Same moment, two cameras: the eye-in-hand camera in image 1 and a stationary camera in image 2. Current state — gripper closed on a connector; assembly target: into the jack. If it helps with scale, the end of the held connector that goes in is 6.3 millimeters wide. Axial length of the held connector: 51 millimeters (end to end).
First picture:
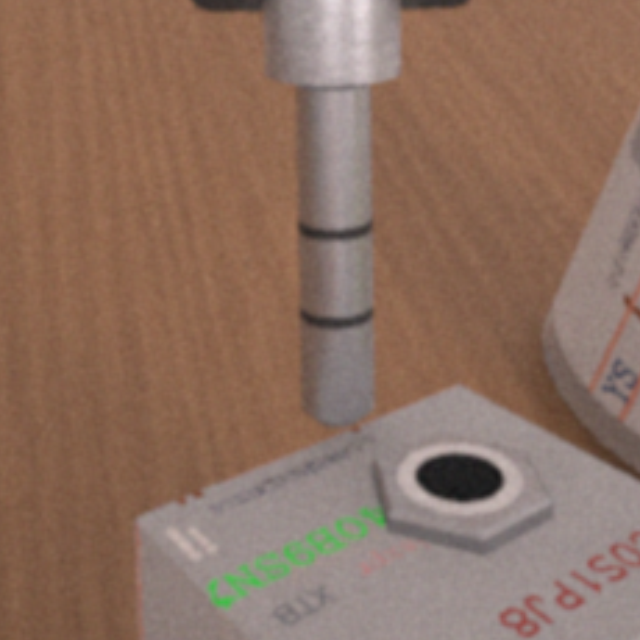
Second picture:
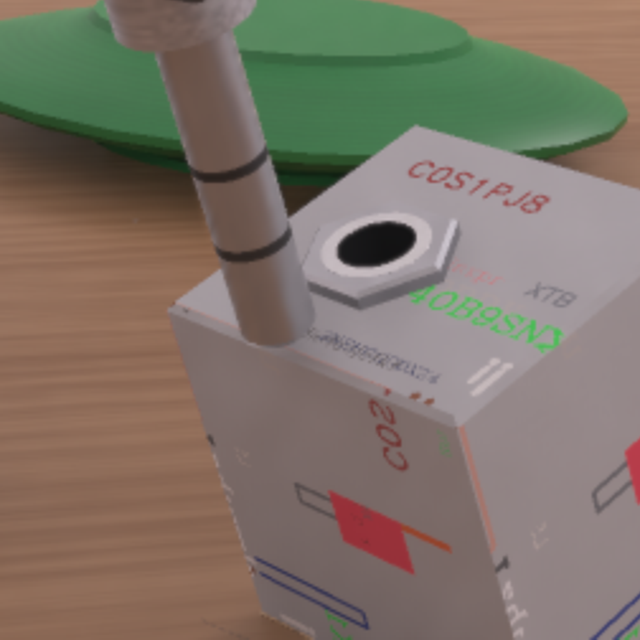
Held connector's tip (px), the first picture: (337, 414)
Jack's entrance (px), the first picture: (459, 477)
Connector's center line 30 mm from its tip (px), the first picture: (332, 71)
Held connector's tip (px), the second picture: (280, 331)
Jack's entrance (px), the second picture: (376, 244)
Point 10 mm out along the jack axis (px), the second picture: (348, 144)
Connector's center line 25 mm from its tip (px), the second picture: (201, 69)
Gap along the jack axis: 0 mm
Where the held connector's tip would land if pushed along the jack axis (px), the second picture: (281, 333)
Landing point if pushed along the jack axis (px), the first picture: (337, 415)
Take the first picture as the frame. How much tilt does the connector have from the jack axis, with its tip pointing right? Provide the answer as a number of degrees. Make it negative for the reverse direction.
0
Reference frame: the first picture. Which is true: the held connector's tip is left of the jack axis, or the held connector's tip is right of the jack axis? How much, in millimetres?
Left, 10 mm
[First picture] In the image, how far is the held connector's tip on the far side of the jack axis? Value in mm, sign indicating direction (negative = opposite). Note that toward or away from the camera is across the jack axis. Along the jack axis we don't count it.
9
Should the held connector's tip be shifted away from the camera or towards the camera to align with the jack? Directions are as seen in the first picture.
Towards
